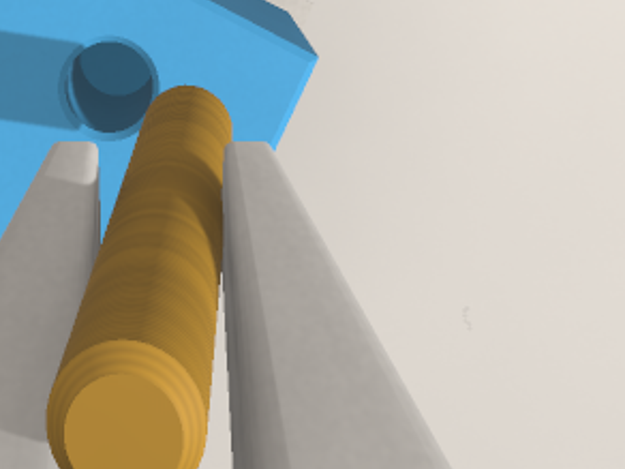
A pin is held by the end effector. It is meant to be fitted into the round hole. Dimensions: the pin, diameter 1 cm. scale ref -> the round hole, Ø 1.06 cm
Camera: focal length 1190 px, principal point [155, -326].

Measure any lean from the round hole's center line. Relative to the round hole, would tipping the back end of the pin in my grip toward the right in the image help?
Yes
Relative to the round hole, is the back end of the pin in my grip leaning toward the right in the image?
No
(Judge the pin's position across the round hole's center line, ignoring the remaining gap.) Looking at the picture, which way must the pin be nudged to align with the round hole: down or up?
Up
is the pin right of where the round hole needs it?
yes
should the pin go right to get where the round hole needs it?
no
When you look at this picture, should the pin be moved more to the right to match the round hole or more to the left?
left
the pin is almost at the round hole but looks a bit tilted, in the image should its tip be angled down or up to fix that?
its tip should be angled down.
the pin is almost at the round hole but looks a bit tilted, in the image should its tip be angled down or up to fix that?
its tip should be angled down.
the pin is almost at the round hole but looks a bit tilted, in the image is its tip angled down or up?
its tip is angled up.
